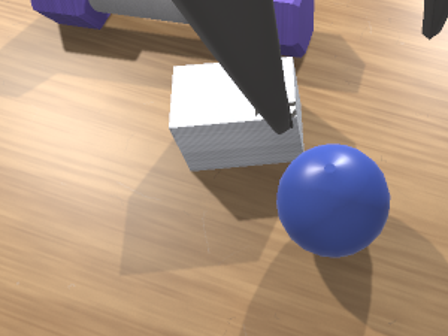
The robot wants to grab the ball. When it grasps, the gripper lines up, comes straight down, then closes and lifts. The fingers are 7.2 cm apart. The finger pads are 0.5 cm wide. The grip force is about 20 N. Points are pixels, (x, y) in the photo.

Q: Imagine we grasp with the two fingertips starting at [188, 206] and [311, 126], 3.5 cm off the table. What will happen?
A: The fingers miss it, and close on air.
